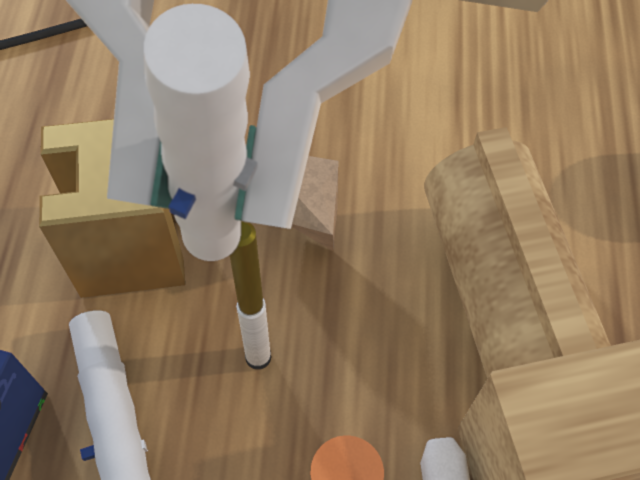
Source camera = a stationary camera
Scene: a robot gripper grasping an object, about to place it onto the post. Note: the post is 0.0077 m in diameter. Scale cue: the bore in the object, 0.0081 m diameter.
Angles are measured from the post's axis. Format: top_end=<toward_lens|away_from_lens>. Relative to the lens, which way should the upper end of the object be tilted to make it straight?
top_end=away_from_lens
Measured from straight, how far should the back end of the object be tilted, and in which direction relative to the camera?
12°, away from the camera
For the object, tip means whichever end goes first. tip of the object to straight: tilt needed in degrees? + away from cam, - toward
-12°
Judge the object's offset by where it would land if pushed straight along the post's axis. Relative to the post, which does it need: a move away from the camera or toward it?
away
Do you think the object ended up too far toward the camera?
Yes
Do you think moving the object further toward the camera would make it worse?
Yes
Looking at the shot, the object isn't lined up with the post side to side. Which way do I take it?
Right
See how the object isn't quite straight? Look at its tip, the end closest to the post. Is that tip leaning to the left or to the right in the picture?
Left
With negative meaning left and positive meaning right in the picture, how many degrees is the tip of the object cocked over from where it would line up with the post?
-2°
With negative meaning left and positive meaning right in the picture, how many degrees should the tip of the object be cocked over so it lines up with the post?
2°
